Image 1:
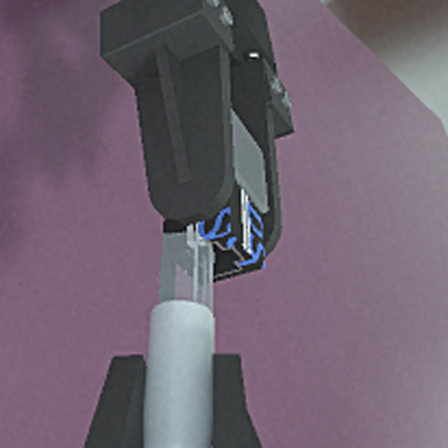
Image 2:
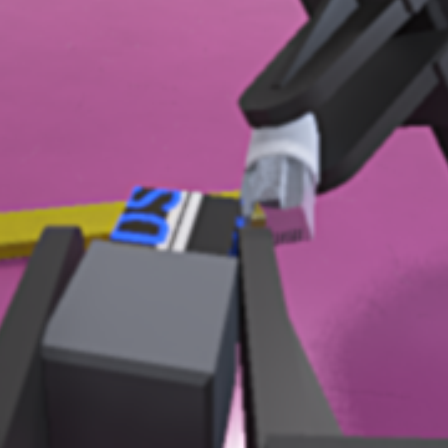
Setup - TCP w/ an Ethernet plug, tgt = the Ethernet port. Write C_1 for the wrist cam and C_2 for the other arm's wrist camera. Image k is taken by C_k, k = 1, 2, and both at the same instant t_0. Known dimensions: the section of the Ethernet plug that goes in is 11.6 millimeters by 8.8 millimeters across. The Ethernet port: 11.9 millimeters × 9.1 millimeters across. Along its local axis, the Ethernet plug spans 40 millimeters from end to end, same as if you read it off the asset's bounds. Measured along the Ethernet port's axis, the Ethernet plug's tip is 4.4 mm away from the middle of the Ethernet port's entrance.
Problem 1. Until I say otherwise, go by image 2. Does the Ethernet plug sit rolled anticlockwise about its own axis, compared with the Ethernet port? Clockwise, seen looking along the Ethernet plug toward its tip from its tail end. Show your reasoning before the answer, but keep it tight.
Across its tip, its midline runs from (240, 234) to (308, 223)
Matched to the Ethernet port, that would run from (239, 225) to (309, 232)
So it's rolled about 17° clockwise
Final answer: no

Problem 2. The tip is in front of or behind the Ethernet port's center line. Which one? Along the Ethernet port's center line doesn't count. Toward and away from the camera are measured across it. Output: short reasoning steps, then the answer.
Image 2: tip at (274, 228), Ethernet port at (189, 236)
Image 1: tip at (185, 247), Ethernet port at (214, 260)
Let g be the gap along the axis, d the offset away from image 2's camera, and s the offset to the right in image 2
s ≈ 13.2 mm
In image 2 it looks 5.8 mm out along the axis: 0.61 g - 0.79 d + 0.07 s = 5.8
In image 1 it looks -2.7 mm out along the axis: 0.84 g + 0.33 d - 0.42 s = -2.7
Solving: g = 4.5 mm, d = -2.7 mm
Final answer: in front

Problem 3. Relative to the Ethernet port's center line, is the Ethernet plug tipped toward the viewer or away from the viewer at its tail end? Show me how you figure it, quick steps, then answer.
Tip at (274, 228)
30 mm back along its center line: (283, 144)
If it were straight, that would be at (286, 141)
The difference has a component of 4.1 px away from the viewer
At about 4.31 px/mm, that's 4.1 / 4.31 = 1.0 mm
Its tail end leans asin(1.0 / 30) = 2° that way, so its tip points toward the viewer
Final answer: away

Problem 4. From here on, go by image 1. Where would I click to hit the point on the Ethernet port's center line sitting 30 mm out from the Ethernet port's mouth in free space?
(216, 395)

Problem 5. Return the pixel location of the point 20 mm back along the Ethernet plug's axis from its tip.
(181, 340)

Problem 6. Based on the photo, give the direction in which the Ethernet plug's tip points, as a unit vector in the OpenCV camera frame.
[0.02, -0.74, 0.67]

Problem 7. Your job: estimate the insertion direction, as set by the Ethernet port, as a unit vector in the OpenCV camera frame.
[0.01, -0.71, 0.70]

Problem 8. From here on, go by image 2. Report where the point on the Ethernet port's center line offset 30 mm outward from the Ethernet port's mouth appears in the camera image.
(218, 146)

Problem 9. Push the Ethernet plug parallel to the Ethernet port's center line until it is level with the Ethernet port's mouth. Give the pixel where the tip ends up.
(271, 245)

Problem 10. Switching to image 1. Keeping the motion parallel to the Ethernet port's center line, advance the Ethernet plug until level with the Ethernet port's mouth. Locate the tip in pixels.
(185, 229)
